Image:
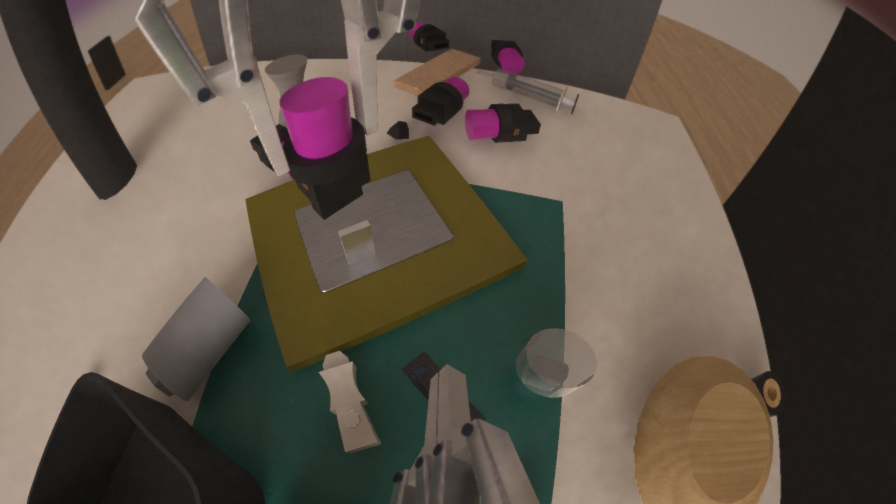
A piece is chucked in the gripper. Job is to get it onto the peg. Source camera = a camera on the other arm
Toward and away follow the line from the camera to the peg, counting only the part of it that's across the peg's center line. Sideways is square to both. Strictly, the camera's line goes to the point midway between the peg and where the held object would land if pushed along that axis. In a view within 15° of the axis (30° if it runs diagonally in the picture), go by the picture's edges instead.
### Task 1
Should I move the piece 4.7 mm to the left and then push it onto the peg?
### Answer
Not yet. That move goes the wrong way. Roll the piece 17° clockwise, as seen from its upper end. Move the piece 4.7 mm to the right. Then guide it straight on.
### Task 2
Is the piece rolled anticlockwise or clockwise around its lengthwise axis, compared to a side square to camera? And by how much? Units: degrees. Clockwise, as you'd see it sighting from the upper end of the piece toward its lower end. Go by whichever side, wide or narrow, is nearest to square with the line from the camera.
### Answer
Anticlockwise, 24°
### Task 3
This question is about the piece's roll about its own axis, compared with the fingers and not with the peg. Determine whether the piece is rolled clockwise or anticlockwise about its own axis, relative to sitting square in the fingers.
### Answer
Anticlockwise
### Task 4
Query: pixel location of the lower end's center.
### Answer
(338,201)
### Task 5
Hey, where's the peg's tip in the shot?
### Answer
(354,228)
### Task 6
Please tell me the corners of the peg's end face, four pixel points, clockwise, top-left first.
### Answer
(338,231), (367,219), (370,225), (340,236)
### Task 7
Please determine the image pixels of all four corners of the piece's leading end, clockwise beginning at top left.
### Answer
(312,208), (351,183), (363,194), (324,220)
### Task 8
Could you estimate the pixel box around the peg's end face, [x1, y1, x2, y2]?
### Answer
[338, 219, 370, 236]
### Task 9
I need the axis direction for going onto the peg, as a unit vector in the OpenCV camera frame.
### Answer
[-0.06, 0.56, 0.82]
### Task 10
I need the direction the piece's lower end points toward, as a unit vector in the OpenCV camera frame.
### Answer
[-0.06, 0.56, 0.82]
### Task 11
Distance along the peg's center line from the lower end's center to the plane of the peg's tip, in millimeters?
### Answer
24.1 mm
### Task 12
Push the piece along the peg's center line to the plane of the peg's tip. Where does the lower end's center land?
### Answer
(345,230)
